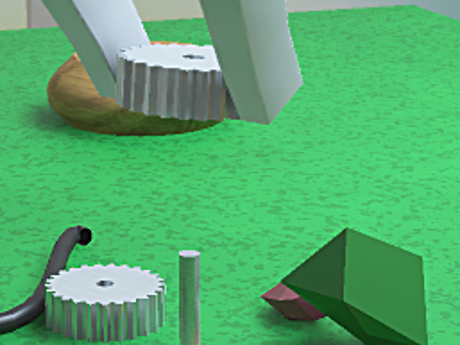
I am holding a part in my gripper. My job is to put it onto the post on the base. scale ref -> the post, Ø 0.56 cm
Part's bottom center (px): [190, 104]
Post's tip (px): [189, 253]
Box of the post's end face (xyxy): [178, 249, 199, 256]
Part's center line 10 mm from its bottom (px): [192, 66]
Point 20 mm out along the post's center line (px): [188, 181]
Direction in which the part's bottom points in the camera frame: [-0.04, 0.99, 0.14]
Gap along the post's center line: 42 mm
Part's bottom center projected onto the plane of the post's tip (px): [192, 258]
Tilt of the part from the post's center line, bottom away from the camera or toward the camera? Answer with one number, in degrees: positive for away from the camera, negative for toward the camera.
-1.4
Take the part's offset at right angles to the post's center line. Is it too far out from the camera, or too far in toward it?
Too far in toward the camera, 4 mm.
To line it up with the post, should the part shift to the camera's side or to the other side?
the other side
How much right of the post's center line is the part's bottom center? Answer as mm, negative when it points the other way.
1
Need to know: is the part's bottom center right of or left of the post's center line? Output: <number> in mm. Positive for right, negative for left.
1
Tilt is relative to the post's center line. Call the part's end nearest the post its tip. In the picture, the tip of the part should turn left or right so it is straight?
right
